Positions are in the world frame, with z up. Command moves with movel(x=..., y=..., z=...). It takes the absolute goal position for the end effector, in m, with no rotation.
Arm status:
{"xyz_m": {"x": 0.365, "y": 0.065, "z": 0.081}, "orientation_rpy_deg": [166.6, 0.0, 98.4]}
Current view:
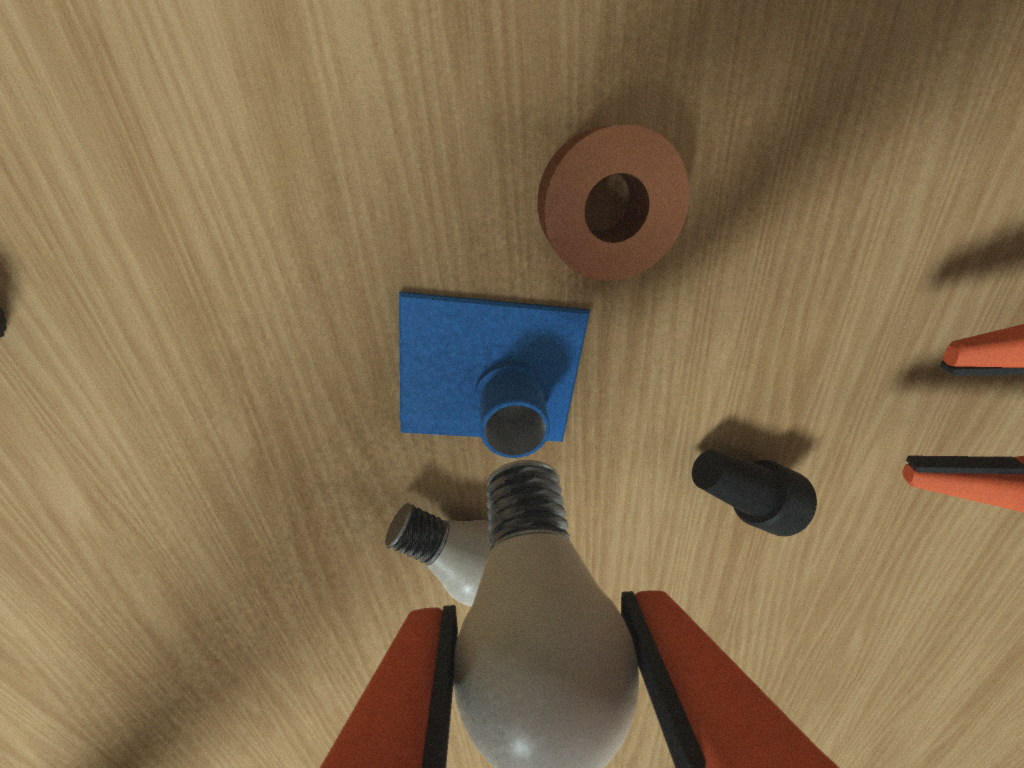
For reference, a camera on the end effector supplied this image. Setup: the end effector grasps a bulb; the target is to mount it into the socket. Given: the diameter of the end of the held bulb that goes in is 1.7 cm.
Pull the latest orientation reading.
[166.6, 0.0, 98.4]

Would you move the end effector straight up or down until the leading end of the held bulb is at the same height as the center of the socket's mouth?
movel(x=0.365, y=0.065, z=0.052)

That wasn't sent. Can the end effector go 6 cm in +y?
movel(x=0.365, y=0.125, z=0.081)
